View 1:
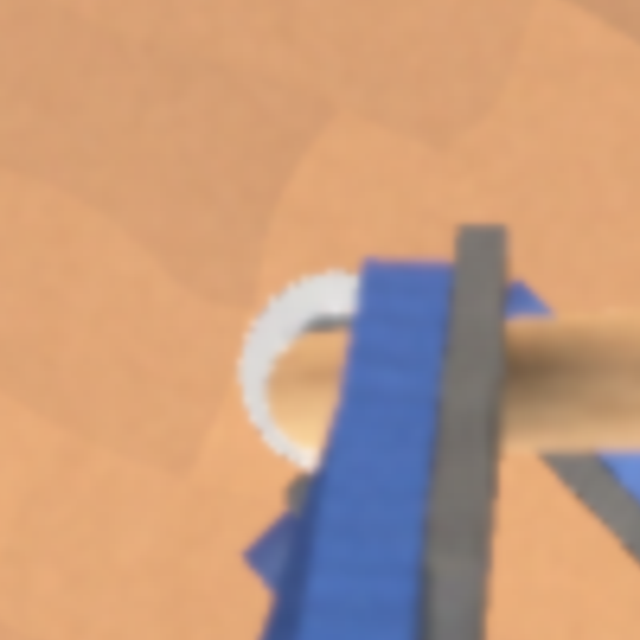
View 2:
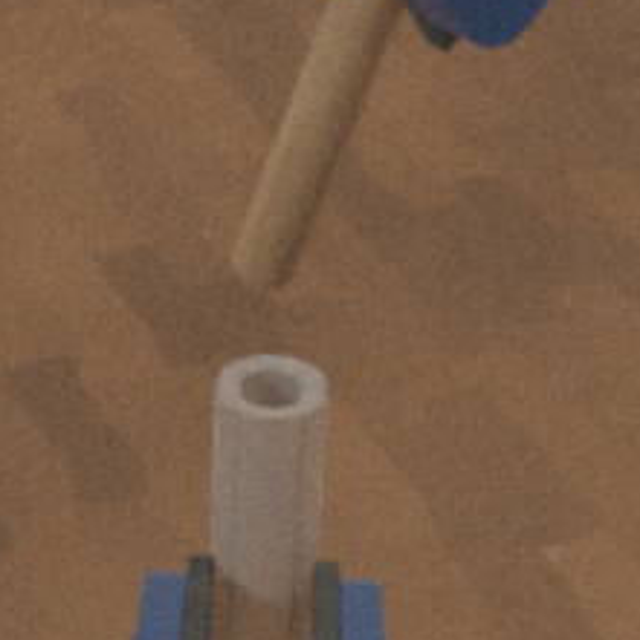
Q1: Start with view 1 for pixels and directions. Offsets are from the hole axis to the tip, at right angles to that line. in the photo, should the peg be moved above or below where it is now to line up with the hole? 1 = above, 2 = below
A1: 1

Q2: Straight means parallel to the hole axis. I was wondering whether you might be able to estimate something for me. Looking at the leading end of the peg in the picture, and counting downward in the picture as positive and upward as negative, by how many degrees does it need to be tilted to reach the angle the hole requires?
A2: +2°

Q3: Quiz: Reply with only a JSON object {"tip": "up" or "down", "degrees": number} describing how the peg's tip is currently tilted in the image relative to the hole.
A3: {"tip": "up", "degrees": 2}

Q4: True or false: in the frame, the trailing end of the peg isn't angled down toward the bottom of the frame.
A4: False

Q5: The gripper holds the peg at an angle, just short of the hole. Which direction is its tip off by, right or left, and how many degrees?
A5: Left, 21 degrees

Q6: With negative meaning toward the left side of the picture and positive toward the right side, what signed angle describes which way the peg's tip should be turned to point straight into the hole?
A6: +21°

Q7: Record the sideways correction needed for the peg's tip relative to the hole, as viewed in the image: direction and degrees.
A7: Right, 21°
